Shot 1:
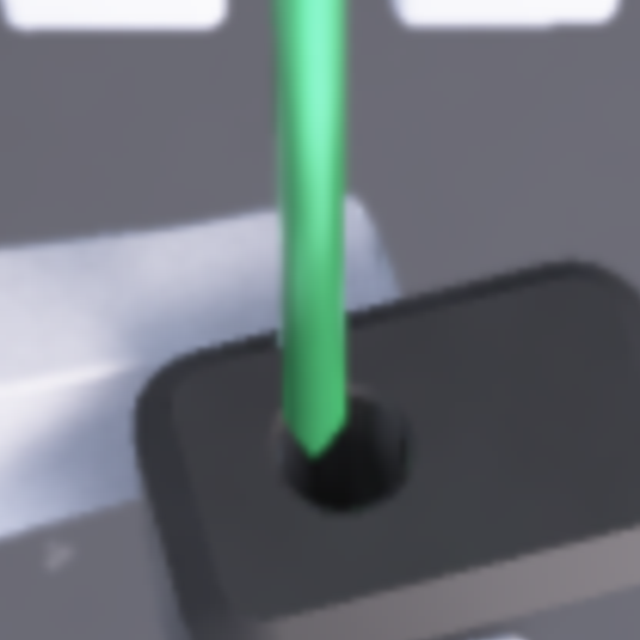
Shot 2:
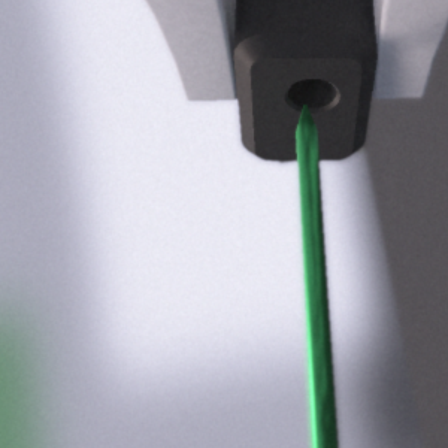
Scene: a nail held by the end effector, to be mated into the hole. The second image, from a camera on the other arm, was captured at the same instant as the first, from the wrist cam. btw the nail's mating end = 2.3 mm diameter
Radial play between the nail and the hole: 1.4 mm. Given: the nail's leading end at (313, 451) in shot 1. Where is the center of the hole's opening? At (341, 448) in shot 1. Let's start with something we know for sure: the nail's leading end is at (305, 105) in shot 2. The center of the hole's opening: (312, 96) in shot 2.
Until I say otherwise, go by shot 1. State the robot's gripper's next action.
Move the nail 1.1 mm right and 1.1 mm away from the camera. Then guide it straight in.

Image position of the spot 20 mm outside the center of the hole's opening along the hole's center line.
(341, 214)

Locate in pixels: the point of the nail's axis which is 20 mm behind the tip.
(310, 195)

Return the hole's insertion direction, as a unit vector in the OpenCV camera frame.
[0.01, 0.44, 0.90]

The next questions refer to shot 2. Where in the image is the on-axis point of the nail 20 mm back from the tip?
(315, 280)

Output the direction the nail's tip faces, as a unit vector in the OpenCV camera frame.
[-0.05, -0.86, 0.51]

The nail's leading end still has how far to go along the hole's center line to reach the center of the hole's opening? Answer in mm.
2.3 mm

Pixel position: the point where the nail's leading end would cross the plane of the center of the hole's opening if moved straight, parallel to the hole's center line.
(305, 88)

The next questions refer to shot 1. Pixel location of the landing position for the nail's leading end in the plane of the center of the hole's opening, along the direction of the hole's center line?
(314, 474)
